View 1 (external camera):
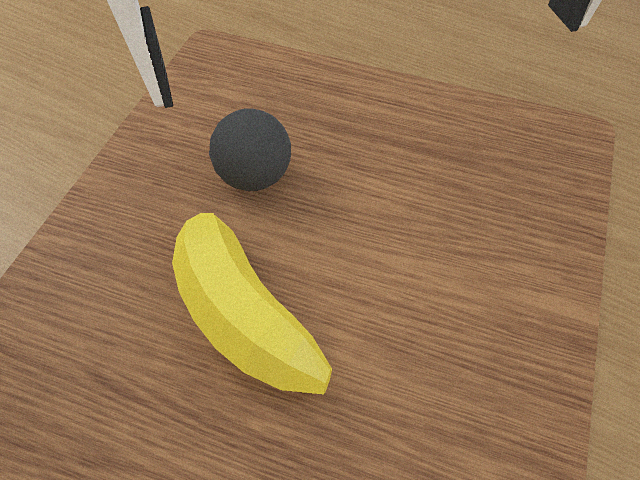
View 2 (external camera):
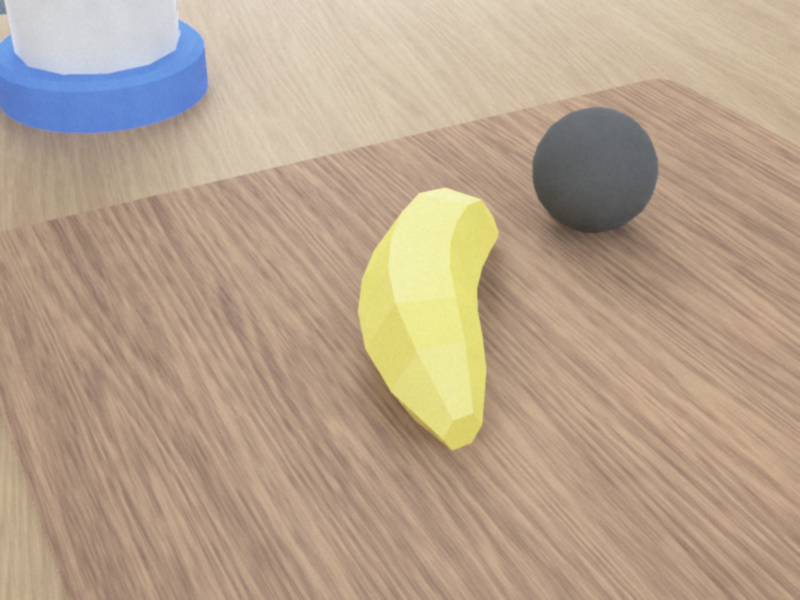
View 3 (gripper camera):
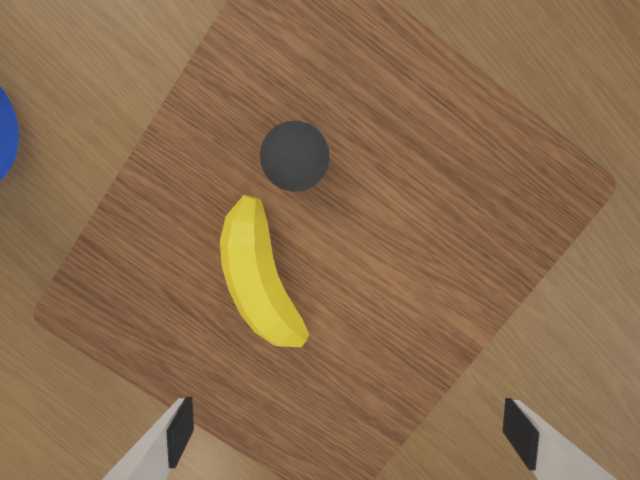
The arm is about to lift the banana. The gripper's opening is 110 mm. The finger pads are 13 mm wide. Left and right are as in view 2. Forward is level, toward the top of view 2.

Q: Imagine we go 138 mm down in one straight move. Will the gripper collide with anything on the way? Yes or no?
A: Yes
